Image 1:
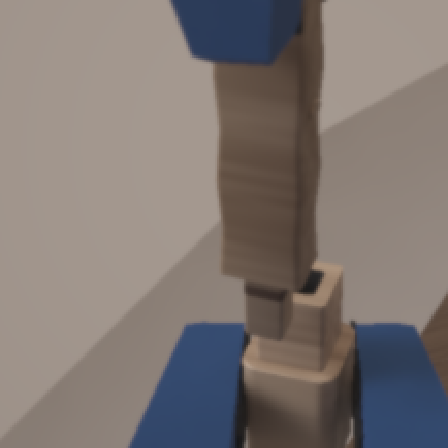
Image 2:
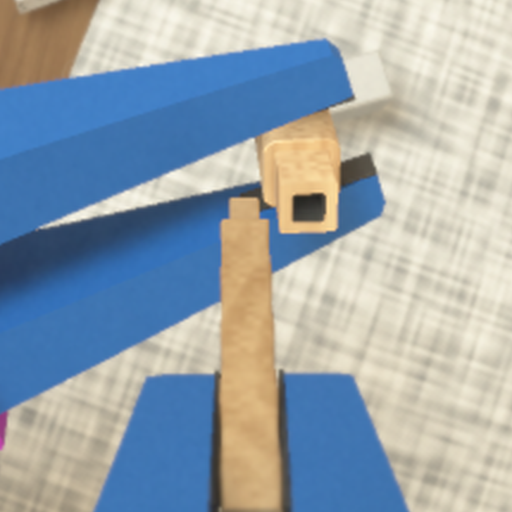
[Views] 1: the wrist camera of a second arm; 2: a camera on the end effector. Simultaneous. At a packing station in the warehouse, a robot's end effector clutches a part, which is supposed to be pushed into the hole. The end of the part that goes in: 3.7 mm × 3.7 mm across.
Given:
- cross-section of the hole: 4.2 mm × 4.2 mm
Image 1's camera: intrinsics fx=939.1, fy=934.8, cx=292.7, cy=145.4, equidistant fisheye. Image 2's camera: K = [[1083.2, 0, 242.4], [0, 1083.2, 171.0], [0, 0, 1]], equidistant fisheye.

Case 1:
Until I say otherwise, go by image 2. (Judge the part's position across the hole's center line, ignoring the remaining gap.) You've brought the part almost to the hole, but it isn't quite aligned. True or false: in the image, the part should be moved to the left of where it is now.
False

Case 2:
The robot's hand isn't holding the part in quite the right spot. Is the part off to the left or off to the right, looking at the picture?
It's off to the left.

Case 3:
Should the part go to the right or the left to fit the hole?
It should go to the right.

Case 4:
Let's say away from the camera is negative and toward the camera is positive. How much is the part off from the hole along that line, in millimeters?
+1.6 mm

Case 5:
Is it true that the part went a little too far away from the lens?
No

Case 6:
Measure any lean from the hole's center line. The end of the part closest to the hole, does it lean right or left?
It leans right.

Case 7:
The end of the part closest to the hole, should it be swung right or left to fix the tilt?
It should be swung left.

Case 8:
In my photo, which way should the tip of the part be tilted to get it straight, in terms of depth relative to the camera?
Away from the camera

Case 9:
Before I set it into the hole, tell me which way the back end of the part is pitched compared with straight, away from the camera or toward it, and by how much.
Away from the camera by 2°

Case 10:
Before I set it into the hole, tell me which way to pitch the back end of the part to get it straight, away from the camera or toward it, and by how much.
Toward the camera by 2°
